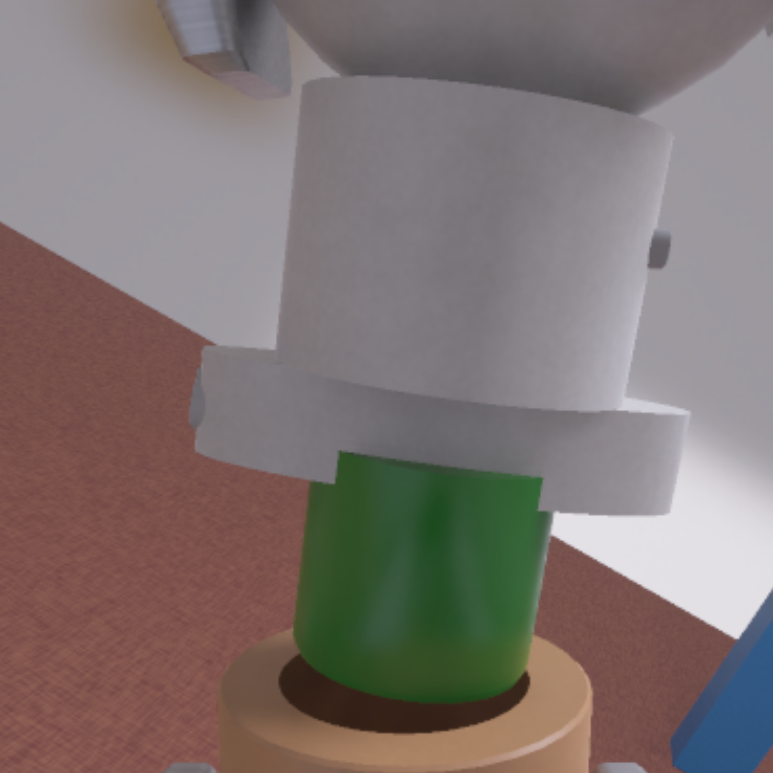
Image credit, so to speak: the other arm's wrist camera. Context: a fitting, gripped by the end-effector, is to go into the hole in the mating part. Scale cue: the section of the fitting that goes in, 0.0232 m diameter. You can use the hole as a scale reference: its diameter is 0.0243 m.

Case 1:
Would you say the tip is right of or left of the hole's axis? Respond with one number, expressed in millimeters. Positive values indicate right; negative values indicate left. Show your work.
Tip at (408, 652), hole at (404, 675)
Gap along the axis ≈ 1.6 mm
Pushed straight in, it lands at (408, 667)
Its miss has a component of 4.7 px right
Scale that way ≈ 10.19 px/mm
Offset = 4.7 / 10.19 = 0.5 mm
Final answer: 0.5

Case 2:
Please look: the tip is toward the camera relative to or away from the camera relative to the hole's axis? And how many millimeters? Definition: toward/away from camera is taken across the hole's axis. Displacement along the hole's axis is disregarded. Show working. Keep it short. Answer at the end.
Tip at (408, 652), hole at (404, 675)
Gap along the axis ≈ 1.6 mm
Pushed straight in, it lands at (408, 667)
Its miss has a component of 7.9 px away from the camera
Scale that way ≈ 4.15 px/mm
Offset = 7.9 / 4.15 = 1.9 mm
Final answer: 1.9 mm away

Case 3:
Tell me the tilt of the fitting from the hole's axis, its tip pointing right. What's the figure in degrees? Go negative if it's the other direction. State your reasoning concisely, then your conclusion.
Tip at (408, 652)
50 mm back along its center line: (486, 116)
If it were straight, that would be at (409, 111)
The difference has a component of 76.8 px right
At about 11.58 px/mm, that's 76.8 / 11.58 = 6.6 mm
Its tail end leans asin(6.6 / 50) = 8° that way, so its tip points left
Final answer: -8

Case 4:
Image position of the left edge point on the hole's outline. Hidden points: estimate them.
(279, 675)

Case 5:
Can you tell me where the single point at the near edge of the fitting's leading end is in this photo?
(409, 701)

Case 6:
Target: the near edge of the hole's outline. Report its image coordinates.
(403, 733)

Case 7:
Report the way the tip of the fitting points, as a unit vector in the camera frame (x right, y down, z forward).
[-0.13, 0.96, 0.24]

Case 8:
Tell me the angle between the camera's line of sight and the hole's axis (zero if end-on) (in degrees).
66
